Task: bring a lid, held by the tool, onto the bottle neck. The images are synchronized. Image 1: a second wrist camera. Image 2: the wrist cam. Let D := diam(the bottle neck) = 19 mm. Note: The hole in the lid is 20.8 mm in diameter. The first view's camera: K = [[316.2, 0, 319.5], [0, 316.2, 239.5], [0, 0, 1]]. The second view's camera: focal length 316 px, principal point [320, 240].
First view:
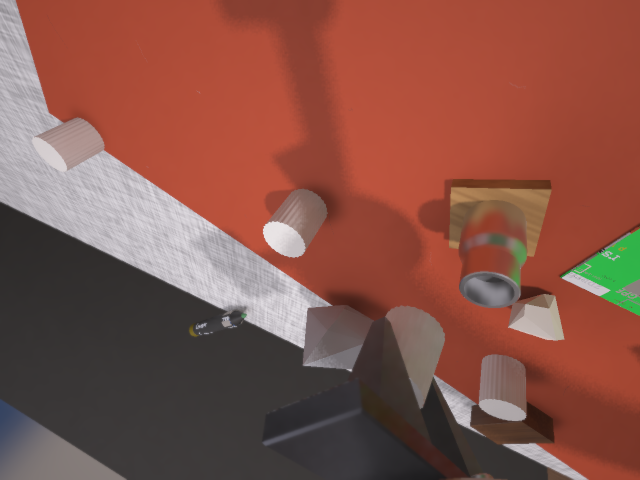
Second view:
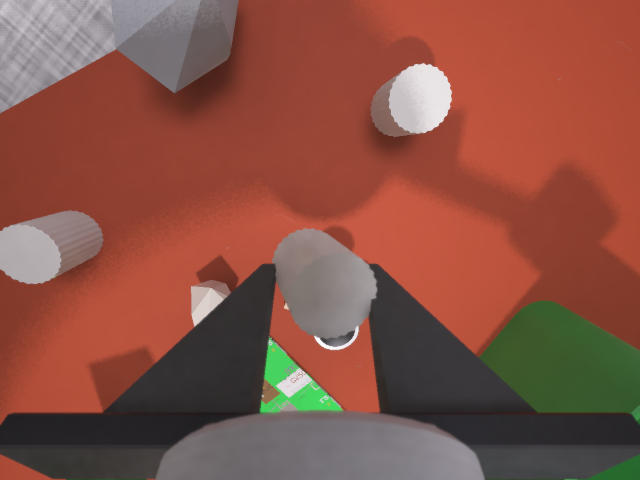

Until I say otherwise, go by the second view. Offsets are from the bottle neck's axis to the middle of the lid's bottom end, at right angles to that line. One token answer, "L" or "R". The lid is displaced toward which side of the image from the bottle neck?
L
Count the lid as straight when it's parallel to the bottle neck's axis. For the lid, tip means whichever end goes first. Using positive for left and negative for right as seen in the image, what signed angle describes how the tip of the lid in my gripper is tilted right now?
12°
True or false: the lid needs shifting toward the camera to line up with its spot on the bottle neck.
False
